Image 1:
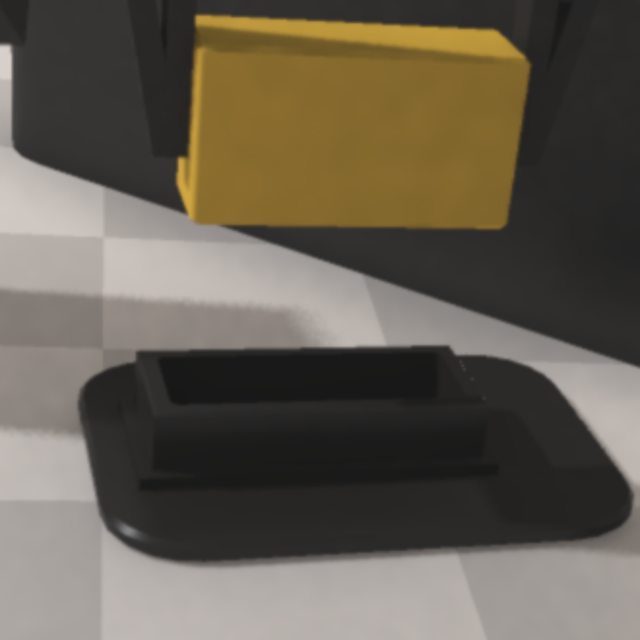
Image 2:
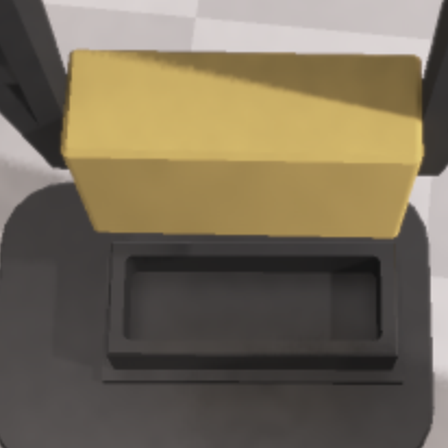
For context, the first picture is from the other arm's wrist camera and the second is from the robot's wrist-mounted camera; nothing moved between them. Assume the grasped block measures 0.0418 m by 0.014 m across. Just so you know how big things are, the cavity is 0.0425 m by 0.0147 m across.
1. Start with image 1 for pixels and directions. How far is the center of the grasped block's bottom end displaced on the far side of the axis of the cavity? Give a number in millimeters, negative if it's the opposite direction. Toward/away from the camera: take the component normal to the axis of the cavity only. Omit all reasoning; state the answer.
-5
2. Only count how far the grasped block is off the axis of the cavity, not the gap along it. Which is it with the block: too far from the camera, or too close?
Too close to the camera, 5 mm.
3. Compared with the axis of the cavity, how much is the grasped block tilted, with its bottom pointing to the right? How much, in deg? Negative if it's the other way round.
0
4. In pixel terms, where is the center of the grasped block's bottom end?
[342, 208]
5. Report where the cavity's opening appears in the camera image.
[312, 377]
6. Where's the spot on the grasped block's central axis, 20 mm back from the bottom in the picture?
[356, 58]
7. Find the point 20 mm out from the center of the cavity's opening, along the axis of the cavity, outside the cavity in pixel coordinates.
[324, 246]
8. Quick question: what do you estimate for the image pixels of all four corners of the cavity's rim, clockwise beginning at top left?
[156, 356], [439, 351], [468, 397], [170, 405]
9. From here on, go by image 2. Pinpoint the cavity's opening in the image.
[252, 297]
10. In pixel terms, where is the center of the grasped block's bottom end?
[246, 189]
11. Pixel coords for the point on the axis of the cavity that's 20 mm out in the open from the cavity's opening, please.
[250, 250]
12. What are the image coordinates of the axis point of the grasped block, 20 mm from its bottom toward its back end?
[243, 114]
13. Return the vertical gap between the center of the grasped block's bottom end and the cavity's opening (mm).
28 mm
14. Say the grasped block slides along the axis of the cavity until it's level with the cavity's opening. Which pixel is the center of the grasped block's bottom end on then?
[250, 264]
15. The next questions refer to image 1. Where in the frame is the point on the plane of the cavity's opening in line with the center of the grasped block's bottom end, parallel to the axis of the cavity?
[324, 395]
